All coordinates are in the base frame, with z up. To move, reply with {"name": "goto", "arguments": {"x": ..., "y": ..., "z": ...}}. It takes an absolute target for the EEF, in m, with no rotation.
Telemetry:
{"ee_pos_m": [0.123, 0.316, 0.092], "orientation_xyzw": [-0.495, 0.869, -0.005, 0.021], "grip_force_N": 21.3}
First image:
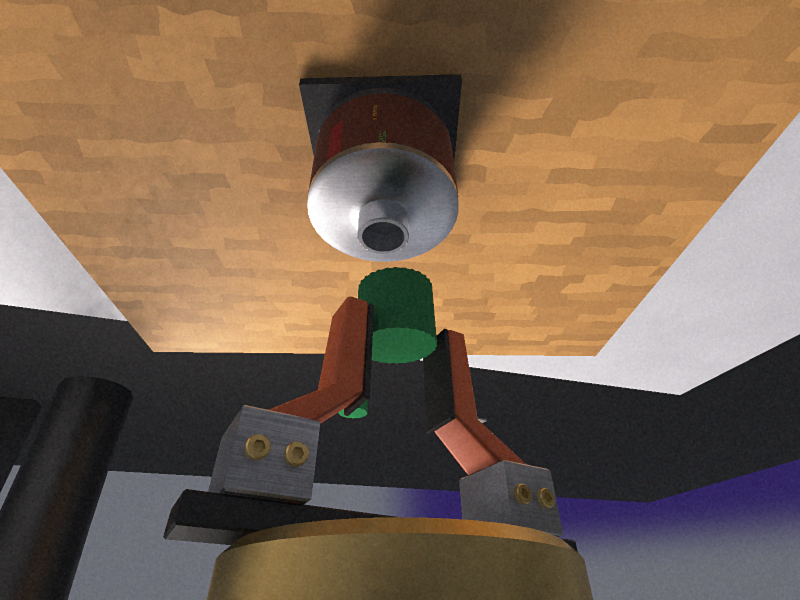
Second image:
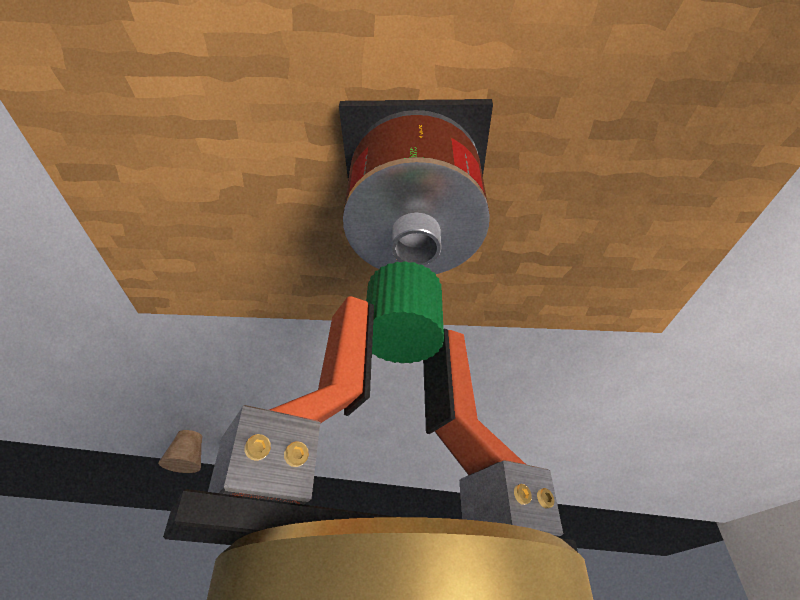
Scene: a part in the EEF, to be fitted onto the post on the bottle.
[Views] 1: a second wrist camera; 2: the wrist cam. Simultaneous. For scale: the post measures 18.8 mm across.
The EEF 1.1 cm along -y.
{"name": "goto", "arguments": {"x": 0.123, "y": 0.305, "z": 0.092}}
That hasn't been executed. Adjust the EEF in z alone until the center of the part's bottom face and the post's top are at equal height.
{"name": "goto", "arguments": {"x": 0.123, "y": 0.316, "z": 0.070}}
